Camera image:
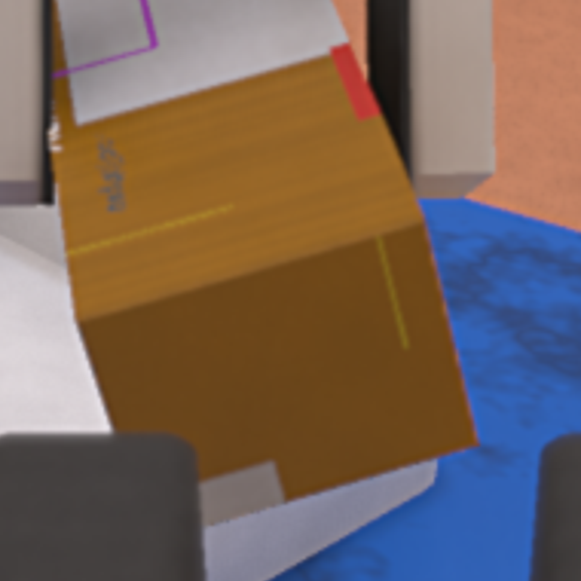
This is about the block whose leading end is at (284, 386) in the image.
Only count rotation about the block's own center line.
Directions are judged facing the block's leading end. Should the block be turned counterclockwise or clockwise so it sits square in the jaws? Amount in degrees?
clockwise, 17 degrees
